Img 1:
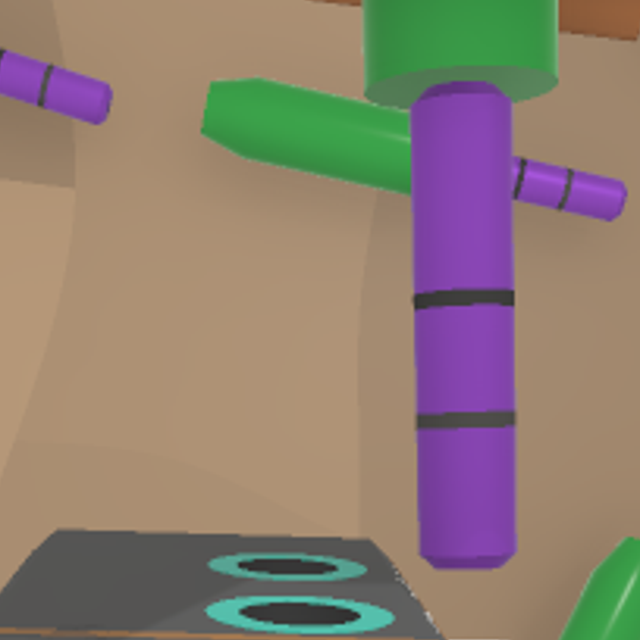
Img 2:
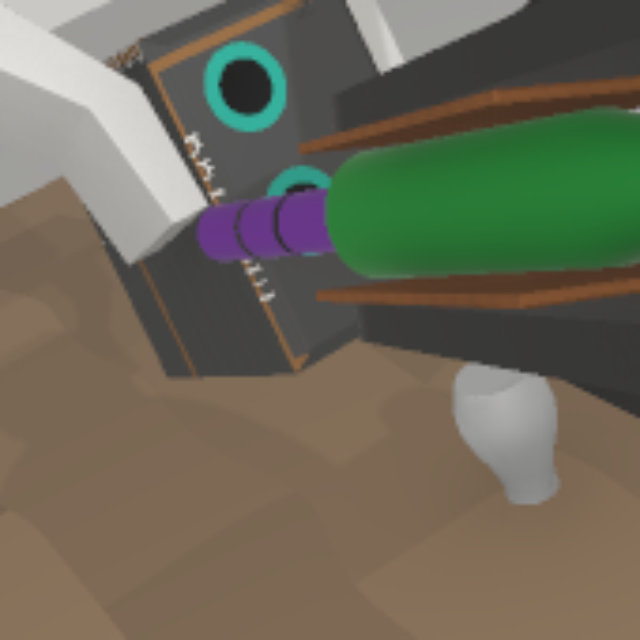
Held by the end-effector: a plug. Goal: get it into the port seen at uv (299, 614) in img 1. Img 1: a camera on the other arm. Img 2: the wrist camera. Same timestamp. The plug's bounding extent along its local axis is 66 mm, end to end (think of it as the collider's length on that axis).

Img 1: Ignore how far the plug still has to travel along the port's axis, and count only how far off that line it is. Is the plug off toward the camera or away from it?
away
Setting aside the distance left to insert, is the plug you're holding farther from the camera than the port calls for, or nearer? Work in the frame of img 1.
Farther
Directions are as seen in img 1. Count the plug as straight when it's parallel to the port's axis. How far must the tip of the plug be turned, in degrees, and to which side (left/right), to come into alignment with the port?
4 degrees, left
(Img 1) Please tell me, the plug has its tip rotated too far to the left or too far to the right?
Too far to the right.
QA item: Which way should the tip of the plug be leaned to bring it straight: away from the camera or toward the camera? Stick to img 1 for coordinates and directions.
The tip should be leaned 4° away from the camera.
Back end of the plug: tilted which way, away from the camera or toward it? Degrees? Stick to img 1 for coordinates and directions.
Away from the camera, 4°
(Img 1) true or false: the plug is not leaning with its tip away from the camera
true
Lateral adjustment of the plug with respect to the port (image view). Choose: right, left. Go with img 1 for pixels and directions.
Left
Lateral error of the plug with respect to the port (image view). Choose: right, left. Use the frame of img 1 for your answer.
Right
